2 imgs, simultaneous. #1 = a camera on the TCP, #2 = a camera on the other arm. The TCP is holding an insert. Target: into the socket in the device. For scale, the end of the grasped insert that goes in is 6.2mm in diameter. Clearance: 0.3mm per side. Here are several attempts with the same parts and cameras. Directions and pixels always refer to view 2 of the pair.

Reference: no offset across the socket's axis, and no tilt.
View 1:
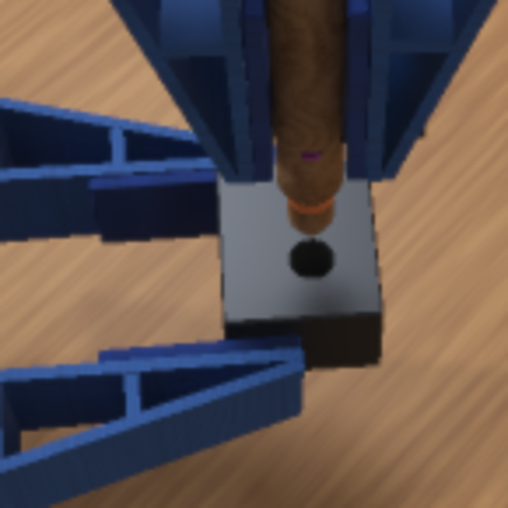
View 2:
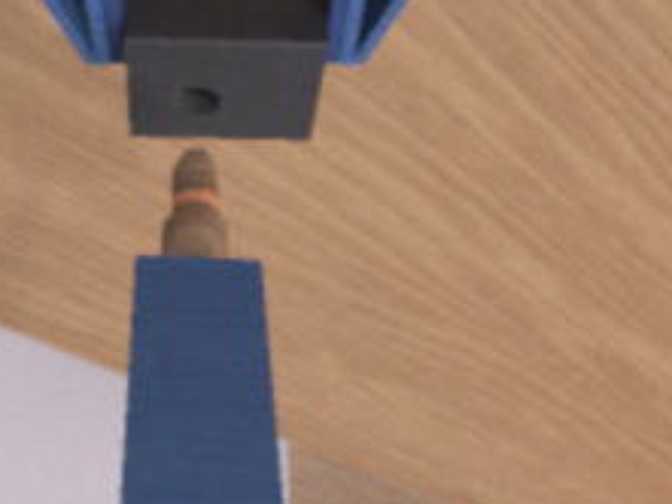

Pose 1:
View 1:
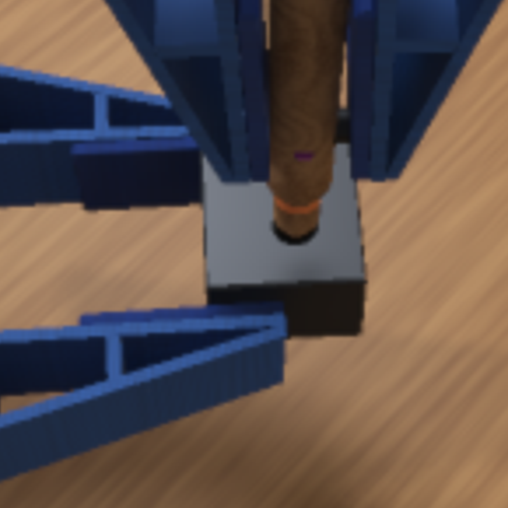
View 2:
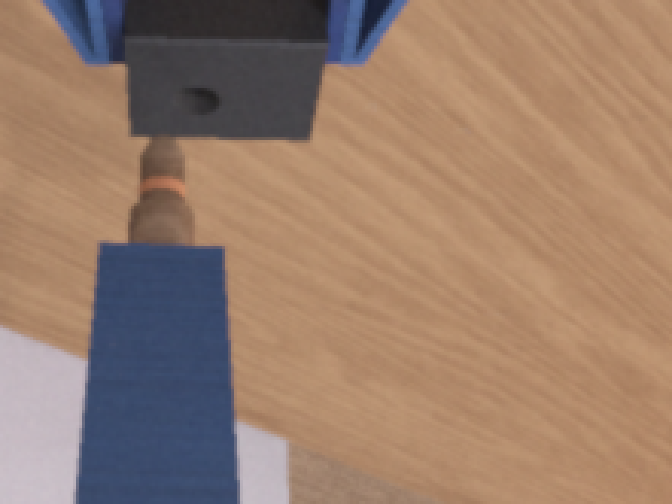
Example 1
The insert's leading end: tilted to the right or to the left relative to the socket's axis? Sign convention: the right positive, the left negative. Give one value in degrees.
0
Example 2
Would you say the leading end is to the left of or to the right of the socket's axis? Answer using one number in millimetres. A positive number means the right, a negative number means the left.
-4.4
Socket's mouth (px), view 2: [196, 101]

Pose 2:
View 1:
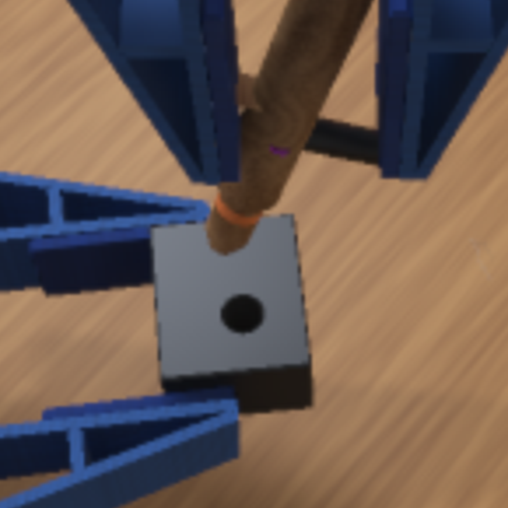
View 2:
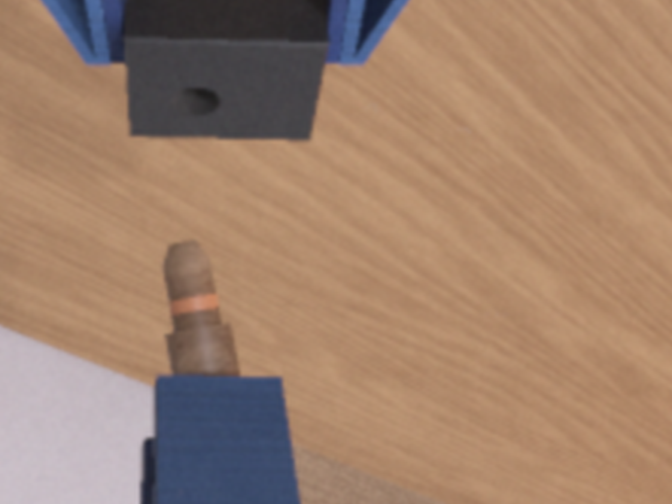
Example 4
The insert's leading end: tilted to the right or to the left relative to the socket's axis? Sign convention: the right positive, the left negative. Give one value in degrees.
-11
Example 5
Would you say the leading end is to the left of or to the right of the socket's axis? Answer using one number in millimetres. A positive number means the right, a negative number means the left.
-1.5
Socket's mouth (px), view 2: [196, 101]

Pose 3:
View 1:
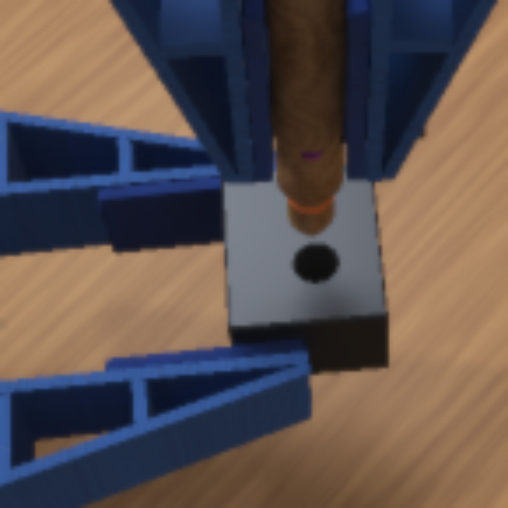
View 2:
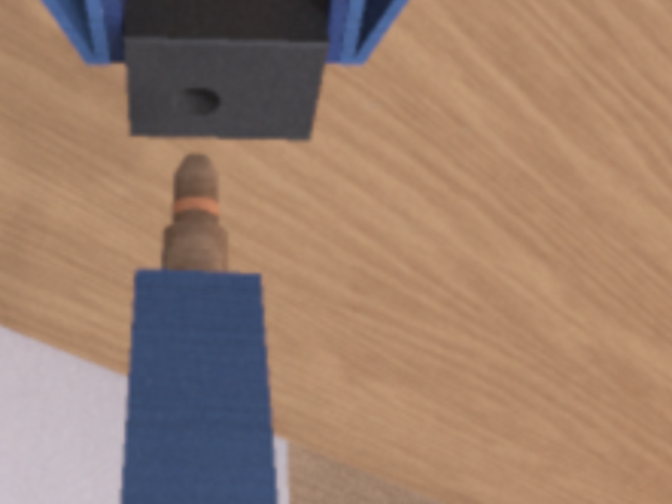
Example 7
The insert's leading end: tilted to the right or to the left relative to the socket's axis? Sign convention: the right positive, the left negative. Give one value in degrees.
0
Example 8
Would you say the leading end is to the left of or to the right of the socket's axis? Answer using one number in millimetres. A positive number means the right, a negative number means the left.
+0.1
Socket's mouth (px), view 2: [196, 101]

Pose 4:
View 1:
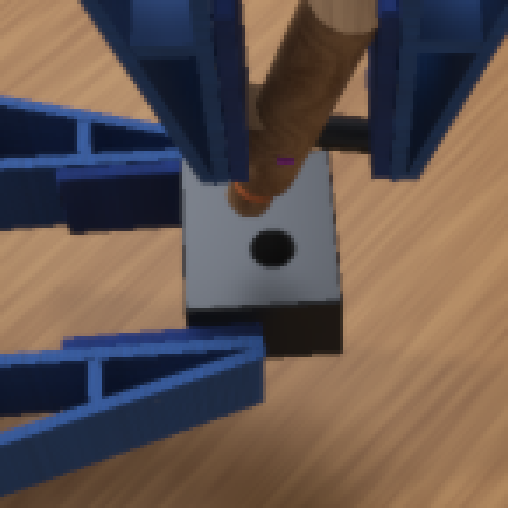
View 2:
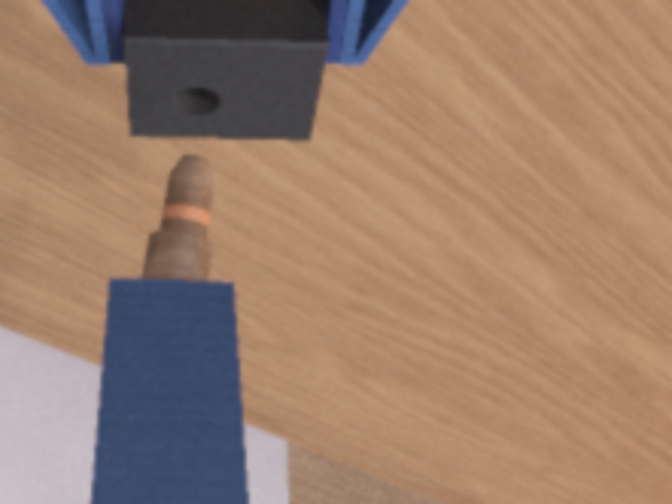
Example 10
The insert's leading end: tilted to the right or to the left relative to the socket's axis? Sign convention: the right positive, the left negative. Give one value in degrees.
+9
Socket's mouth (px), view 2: [196, 101]
